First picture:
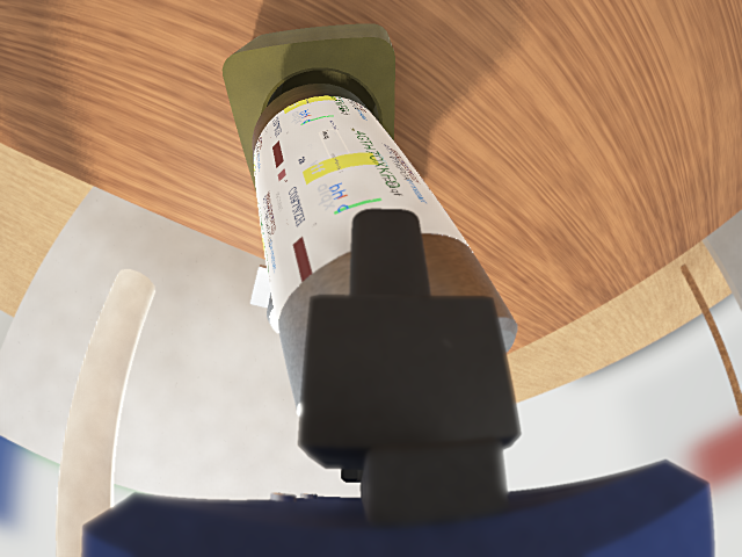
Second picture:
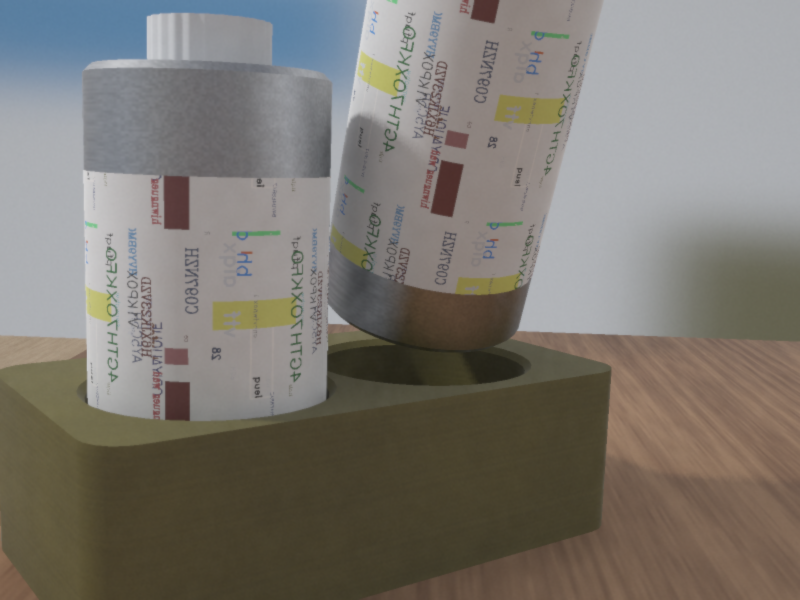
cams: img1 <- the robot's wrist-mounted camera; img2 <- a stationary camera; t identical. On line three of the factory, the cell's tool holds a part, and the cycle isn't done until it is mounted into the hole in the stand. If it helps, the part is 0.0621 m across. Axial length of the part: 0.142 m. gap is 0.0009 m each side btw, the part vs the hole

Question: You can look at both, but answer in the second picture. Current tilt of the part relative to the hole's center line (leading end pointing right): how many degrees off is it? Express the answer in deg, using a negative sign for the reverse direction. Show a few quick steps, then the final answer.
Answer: Leading end at [419, 306]
50 mm back along its center line: [452, 151]
If it were straight, that would be at [425, 142]
The difference has a component of 26.7 px right
At about 3.4 px/mm, that's 26.7 / 3.4 = 7.9 mm
Its rear end leans asin(7.9 / 50) = 9° that way, so its leading end points left
Answer: -9

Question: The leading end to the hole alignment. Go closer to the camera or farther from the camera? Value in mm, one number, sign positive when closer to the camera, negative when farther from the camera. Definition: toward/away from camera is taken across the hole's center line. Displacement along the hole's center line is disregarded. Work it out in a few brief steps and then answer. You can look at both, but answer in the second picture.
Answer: The second picture: leading end at [419, 306], hole at [421, 359]
The first picture: leading end at [313, 138], hole at [320, 125]
Let g be the gap along the axis, d the offset away from the second picture's camera, and s the offset to the right in the second picture
s ≈ -1.1 mm
In the second picture it looks 16.3 mm out along the axis: 0.98 g + 0.21 d = 16.3
In the first picture it looks -2.0 mm across the axis (right is positive): -0.95 d + 0.31 s = -2.0
Solving: g = 16.3 mm, d = 1.7 mm
Answer: 1.7

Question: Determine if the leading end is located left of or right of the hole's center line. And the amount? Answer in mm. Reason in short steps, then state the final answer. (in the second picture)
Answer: Leading end at [419, 306], hole at [421, 359]
Gap along the axis ≈ 16.3 mm
Pushed straight in, it lands at [417, 358]
Its miss has a component of 3.5 px left
Scale that way ≈ 3.22 px/mm
Offset = 3.5 / 3.22 = 1.1 mm
Answer: Left, 1.1 mm

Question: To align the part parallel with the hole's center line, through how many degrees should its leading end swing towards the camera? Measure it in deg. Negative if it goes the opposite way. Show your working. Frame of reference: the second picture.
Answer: If it were straight, the part would be seen about 81° from end-on
It's seen about 66° from end-on
Its rear end leans 81 - 66 = 15° closer to the camera, so its leading end points farther from the camera
Answer: 15
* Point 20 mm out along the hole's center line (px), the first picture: [316, 142]
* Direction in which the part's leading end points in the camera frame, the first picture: [-0.32, -0.77, 0.55]
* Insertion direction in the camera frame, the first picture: [-0.01, -0.80, 0.60]
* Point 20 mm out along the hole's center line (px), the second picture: [423, 295]
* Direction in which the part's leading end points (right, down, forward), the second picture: [-0.18, 0.89, 0.41]
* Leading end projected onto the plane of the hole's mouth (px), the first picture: [316, 125]
